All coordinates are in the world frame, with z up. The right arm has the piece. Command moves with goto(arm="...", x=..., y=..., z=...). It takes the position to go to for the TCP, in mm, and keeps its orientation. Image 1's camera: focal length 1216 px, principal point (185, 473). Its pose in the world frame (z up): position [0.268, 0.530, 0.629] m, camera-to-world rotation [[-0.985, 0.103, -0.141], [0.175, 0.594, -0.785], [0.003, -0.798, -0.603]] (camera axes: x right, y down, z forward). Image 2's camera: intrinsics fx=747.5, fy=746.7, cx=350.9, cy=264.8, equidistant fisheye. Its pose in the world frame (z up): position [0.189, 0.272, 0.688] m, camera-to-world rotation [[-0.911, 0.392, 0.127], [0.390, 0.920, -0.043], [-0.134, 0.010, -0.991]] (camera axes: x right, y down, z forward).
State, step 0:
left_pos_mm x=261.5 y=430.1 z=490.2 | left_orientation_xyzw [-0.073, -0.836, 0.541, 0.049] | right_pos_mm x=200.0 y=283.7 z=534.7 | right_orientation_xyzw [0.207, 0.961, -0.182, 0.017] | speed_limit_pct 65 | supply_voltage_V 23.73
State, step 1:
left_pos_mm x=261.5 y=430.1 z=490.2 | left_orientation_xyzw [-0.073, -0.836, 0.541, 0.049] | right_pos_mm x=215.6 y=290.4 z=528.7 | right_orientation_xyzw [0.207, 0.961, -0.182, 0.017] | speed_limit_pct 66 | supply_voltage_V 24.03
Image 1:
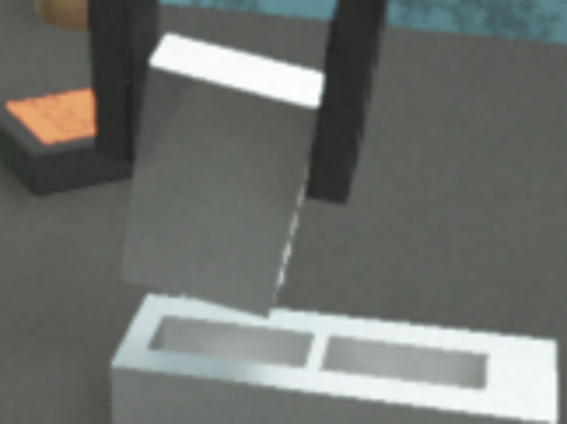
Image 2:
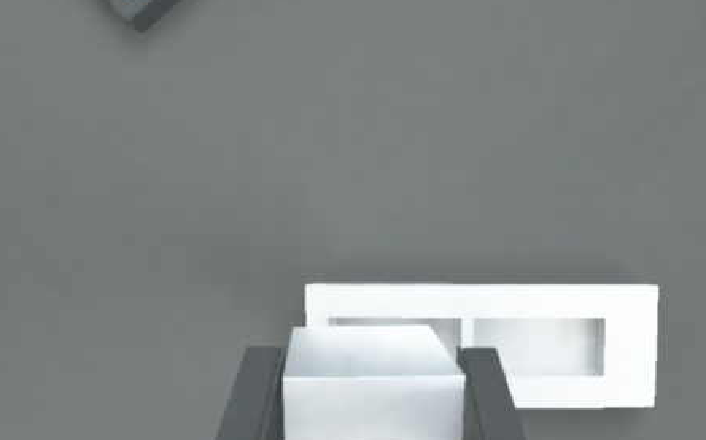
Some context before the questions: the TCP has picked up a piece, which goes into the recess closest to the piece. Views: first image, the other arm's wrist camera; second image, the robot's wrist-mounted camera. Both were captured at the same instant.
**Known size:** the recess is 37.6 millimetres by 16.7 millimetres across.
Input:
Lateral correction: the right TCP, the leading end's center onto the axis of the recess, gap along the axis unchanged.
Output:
goto(arm="right", x=208.6, y=293.4, z=528.7)

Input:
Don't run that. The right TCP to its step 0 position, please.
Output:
goto(arm="right", x=200.0, y=283.7, z=534.7)
